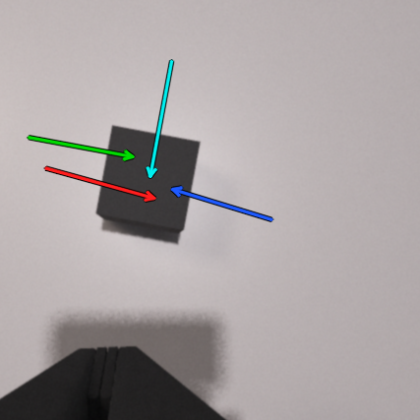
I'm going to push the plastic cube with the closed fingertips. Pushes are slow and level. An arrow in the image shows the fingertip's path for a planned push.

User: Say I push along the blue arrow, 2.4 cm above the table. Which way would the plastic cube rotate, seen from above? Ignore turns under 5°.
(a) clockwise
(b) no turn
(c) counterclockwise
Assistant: b
